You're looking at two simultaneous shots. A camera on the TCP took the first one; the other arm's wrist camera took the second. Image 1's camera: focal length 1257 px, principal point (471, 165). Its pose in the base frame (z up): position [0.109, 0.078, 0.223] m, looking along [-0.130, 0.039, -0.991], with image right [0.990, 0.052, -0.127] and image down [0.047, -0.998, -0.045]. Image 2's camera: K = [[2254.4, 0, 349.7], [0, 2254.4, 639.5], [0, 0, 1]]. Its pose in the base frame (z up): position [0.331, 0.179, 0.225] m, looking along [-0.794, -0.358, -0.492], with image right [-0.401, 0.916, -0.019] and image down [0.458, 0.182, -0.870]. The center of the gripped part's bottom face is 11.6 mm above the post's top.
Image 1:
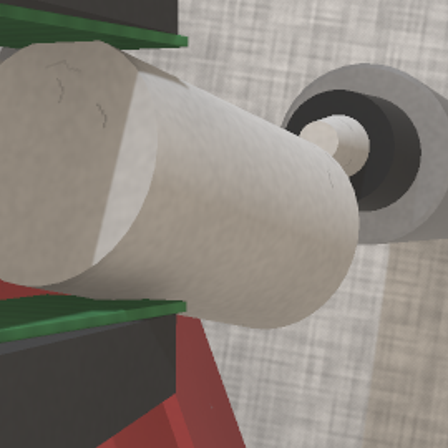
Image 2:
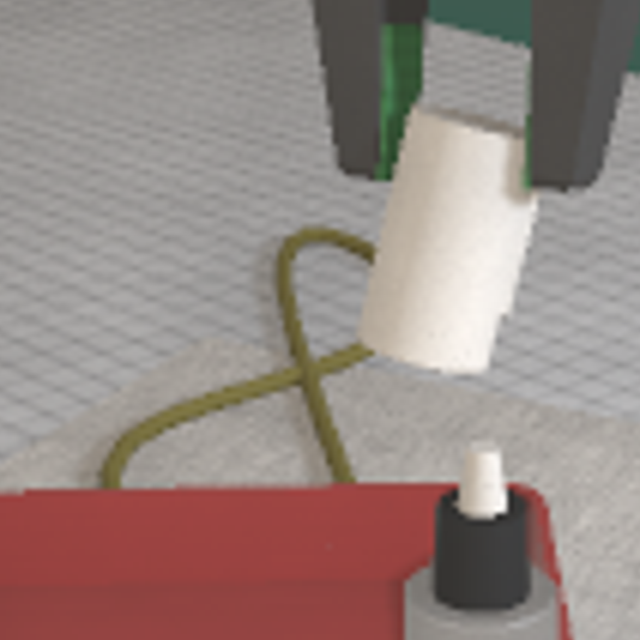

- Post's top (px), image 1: (318, 141)
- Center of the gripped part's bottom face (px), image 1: (273, 232)
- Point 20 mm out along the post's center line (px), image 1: (258, 126)
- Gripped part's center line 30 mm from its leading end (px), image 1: (52, 159)
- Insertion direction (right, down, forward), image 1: [0.13, 0.05, 0.99]
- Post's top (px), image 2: (482, 446)
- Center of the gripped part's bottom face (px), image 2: (421, 353)
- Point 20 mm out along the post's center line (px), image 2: (484, 302)
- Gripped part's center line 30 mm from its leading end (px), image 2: (477, 125)
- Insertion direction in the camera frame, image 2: [0.02, 0.87, 0.49]
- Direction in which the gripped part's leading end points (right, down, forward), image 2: [-0.23, 0.92, 0.33]
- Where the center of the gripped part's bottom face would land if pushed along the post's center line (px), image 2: (421, 434)
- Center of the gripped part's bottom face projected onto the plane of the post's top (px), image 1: (306, 231)
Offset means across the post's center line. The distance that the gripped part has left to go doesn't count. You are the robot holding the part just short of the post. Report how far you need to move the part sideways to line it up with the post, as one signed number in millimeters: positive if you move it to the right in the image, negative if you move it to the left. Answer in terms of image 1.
+1.2 mm
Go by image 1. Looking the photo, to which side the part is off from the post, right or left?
Left
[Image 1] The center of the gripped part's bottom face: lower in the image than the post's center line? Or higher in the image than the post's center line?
Lower
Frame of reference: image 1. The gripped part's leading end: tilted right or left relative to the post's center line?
Right
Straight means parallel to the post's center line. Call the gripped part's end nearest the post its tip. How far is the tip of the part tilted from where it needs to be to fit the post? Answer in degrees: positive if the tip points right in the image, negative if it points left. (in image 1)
+14°
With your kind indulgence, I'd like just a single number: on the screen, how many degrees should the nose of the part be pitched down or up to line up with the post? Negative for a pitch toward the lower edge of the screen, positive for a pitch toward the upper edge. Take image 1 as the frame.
+10°
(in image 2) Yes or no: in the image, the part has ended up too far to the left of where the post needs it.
Yes
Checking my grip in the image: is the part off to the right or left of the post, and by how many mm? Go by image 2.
Left, 8.1 mm
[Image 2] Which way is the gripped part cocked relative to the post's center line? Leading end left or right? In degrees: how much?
Left, 14°
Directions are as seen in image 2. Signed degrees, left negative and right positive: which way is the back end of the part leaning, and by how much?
+14°
